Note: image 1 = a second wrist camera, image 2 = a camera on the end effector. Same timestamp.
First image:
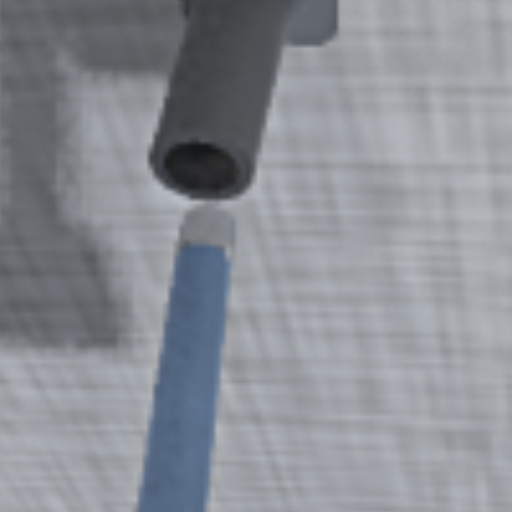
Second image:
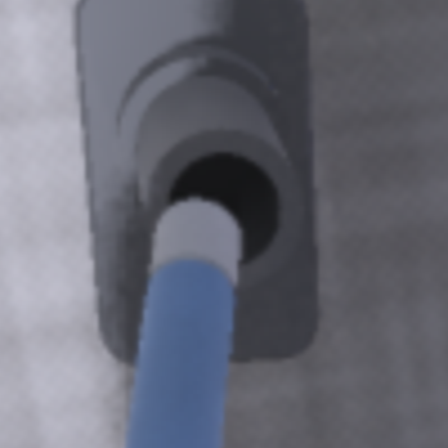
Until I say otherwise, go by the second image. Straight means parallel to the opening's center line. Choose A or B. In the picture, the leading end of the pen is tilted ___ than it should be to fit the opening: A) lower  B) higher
B
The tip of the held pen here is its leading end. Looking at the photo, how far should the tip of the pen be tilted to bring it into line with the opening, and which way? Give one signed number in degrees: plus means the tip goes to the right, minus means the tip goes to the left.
-7°
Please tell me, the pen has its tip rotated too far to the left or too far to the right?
Too far to the right.
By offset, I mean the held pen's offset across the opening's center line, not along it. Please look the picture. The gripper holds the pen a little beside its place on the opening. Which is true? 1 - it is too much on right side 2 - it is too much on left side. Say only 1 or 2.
2
